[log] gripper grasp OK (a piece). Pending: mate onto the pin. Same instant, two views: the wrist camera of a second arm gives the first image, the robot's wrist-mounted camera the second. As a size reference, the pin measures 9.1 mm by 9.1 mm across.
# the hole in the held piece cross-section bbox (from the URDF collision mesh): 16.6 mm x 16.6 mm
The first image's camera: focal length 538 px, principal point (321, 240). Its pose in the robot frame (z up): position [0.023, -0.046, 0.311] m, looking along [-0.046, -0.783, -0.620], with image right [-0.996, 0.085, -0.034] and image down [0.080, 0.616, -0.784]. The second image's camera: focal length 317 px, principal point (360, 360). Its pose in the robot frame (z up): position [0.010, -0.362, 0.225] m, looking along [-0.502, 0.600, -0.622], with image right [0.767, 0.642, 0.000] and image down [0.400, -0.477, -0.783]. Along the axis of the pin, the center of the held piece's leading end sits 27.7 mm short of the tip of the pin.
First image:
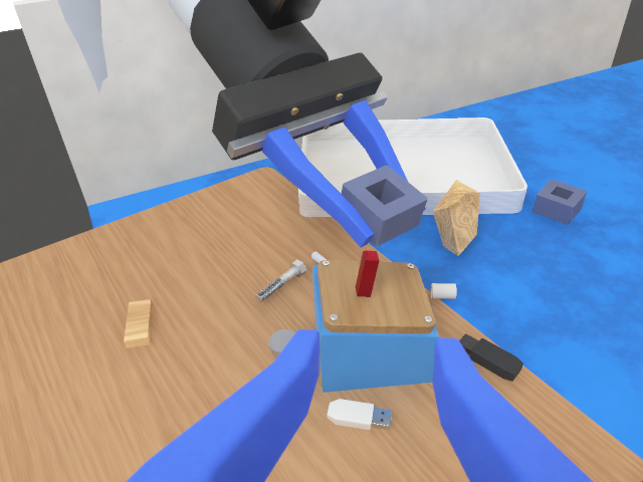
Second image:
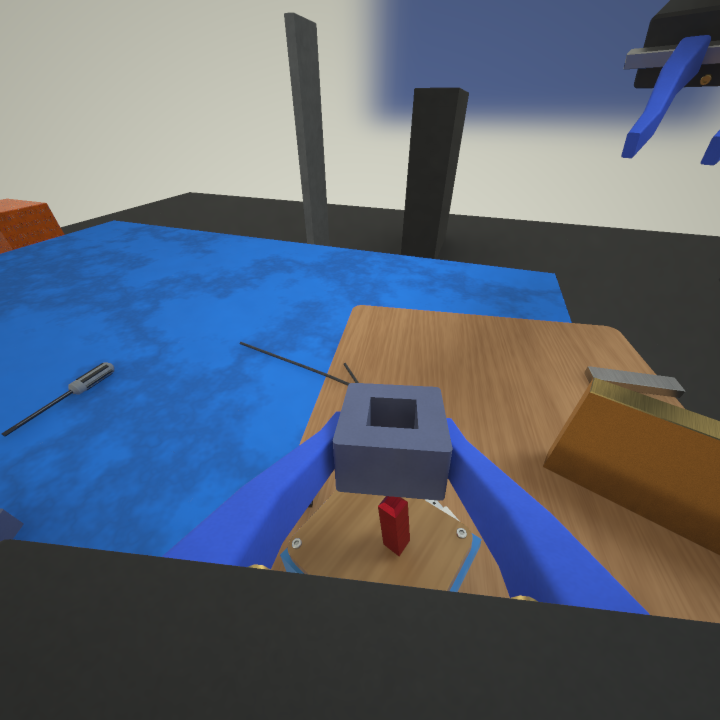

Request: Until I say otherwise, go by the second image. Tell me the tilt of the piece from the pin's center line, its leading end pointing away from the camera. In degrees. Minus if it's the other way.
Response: -5.8
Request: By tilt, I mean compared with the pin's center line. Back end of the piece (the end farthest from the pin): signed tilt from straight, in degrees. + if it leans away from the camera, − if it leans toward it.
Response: 5.8°
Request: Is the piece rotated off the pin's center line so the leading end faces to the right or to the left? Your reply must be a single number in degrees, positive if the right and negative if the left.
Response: -5.9
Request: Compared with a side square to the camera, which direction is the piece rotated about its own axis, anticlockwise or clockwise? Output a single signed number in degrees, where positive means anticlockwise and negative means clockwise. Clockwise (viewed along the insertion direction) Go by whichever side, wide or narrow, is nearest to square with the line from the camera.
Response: 0.0
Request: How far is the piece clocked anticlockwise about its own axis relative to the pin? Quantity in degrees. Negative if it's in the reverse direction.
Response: +33.9
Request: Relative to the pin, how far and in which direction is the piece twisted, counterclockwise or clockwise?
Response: It's twisted 33.9° counterclockwise.
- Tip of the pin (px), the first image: (371, 253)
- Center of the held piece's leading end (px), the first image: (378, 217)
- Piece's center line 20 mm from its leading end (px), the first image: (385, 192)
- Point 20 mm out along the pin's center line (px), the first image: (377, 227)
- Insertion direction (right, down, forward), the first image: [-0.12, 0.79, 0.61]
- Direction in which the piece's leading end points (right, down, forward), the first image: [-0.11, 0.69, 0.71]
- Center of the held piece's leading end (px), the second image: (390, 457)
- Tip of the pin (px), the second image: (392, 501)
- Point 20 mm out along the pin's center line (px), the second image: (389, 470)
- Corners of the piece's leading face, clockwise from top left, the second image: (350, 423), (435, 429), (445, 501), (334, 492)
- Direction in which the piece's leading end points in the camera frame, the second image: [0.01, 0.89, 0.46]
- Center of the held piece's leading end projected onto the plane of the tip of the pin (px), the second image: (395, 501)
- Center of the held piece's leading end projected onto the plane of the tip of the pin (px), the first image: (370, 253)
